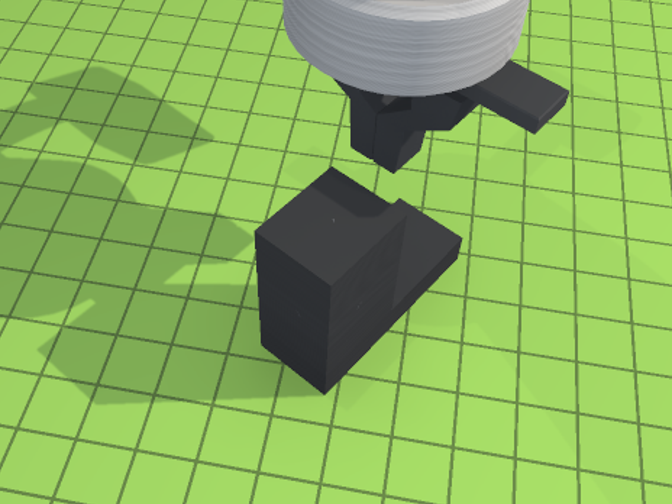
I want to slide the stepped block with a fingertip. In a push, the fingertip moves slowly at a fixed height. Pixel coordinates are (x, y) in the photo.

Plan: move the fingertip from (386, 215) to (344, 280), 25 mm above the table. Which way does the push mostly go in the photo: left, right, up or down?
down

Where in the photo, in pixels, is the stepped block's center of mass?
(342, 280)

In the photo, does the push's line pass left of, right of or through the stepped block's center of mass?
Through it

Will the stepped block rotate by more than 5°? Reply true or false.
false
